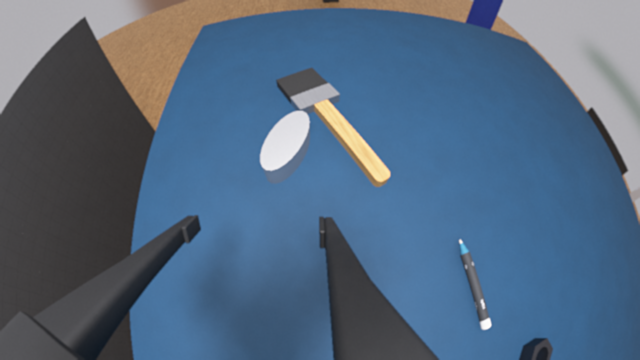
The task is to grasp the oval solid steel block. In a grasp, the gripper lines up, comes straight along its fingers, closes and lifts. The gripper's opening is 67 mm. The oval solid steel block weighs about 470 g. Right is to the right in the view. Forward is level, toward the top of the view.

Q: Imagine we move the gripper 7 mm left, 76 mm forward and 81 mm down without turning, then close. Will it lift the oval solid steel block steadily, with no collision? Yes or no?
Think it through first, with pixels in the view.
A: Open fingertips: [244, 175] and [311, 175]
Their height above the table: 9 mm
Way in: clear.
The fingers overlap it by 10 mm from their tips.
They meet a corner or a slope.
That's too steep for friction to hold.
Answer: No
